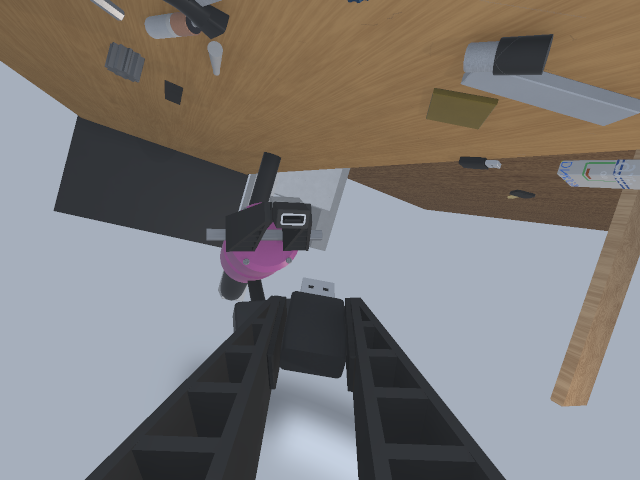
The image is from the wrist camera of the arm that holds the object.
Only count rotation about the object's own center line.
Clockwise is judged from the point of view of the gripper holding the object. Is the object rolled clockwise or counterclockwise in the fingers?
Clockwise
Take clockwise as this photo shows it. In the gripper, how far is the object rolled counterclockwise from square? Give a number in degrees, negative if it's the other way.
-10.6
